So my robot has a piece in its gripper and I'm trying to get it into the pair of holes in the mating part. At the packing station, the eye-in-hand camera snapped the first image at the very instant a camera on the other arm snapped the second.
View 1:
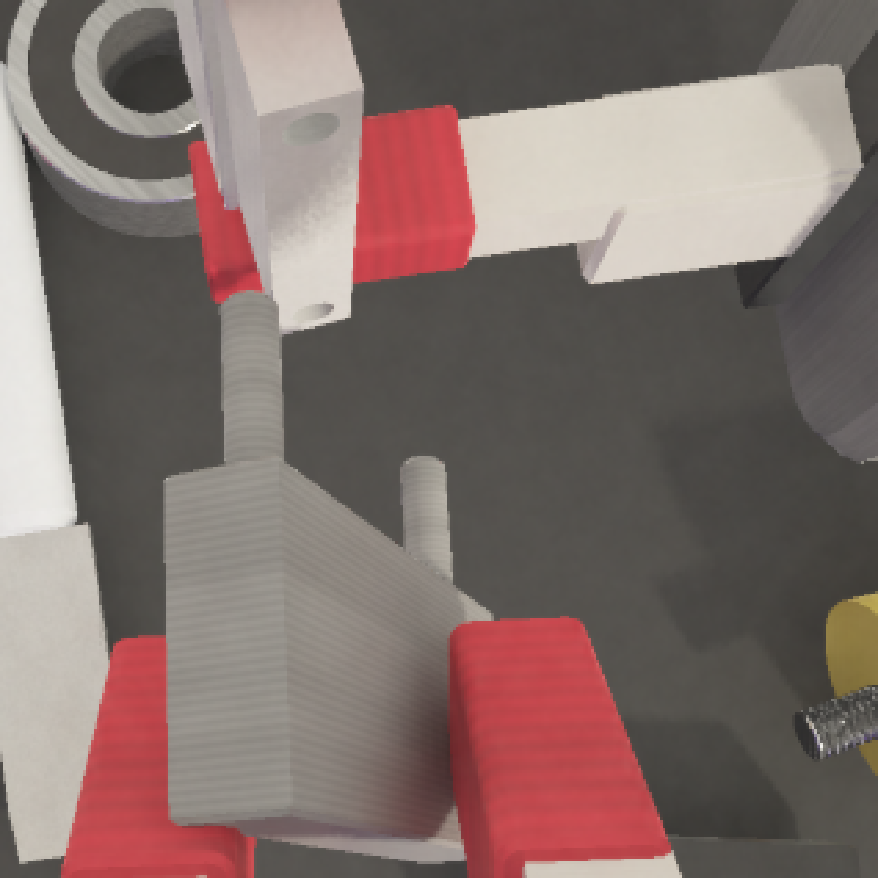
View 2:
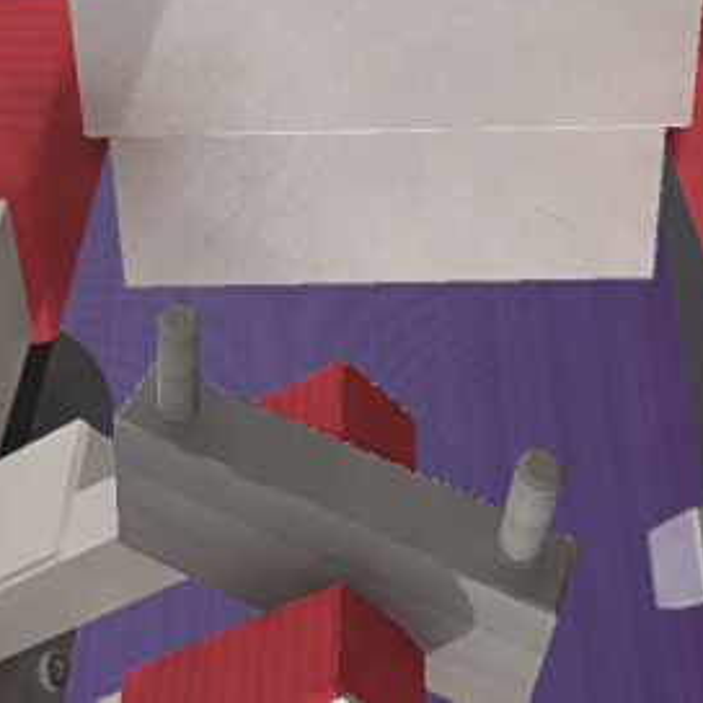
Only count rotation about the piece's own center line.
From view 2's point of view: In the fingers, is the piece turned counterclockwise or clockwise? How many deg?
23 degrees clockwise
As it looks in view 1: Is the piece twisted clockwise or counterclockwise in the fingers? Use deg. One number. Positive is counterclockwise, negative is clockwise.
23
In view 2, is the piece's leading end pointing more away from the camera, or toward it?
toward
